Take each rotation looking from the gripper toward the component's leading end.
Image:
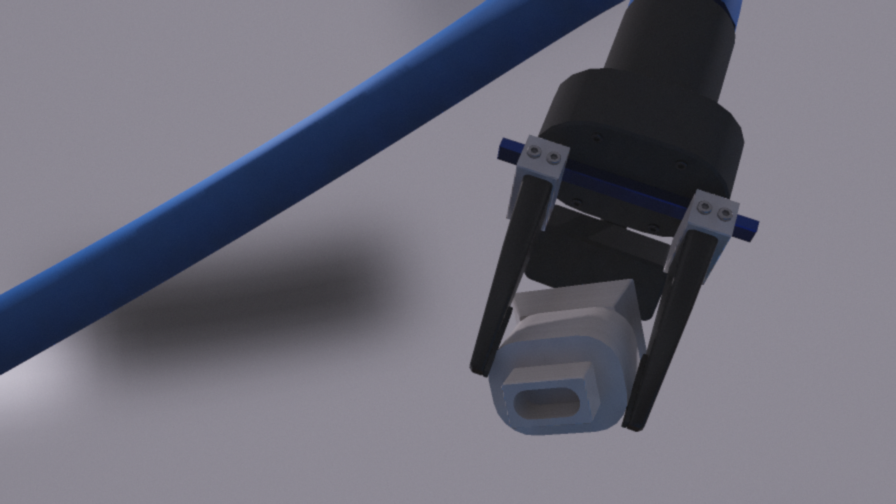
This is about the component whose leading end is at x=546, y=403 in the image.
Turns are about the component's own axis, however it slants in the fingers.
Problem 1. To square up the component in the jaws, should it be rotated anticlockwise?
Yes

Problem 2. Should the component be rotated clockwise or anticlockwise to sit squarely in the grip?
Anticlockwise
